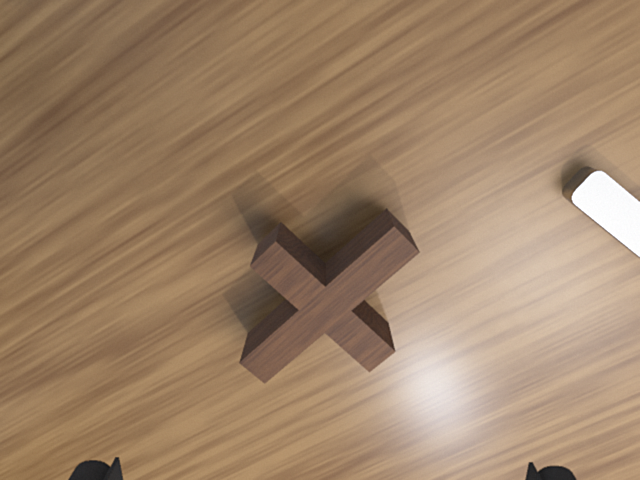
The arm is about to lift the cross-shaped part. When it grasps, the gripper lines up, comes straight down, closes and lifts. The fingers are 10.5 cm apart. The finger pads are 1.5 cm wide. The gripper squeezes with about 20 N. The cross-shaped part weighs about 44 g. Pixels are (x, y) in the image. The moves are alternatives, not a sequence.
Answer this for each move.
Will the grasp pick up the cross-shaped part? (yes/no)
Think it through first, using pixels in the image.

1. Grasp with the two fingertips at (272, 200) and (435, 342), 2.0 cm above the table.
Way in: clear.
The fingers overlap it by 0.7 cm from their tips.
Width at the pads: 1.7 cm
Once gripped, the pads press on it head-on.
Weight: about 44 g
Center of mass: (325, 296), 2.1 cm horizontally from the middle of where it's gripped
The pads can hold that.
Answer: yes

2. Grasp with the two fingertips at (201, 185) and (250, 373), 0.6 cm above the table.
Way in: clear.
The fingers overlap it by 2.1 cm from their tips.
They only catch its edge, so the first finger pushes it aside.
Answer: no
